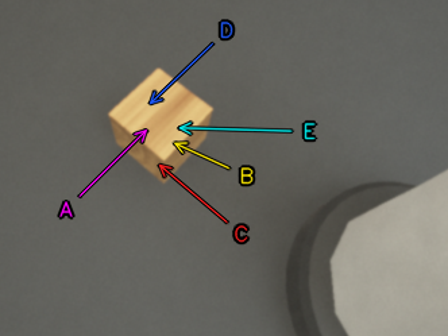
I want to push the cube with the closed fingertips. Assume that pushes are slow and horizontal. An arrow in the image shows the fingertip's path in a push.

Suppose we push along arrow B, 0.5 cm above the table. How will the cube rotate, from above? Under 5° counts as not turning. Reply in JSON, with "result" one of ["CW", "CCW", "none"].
{"result": "none"}
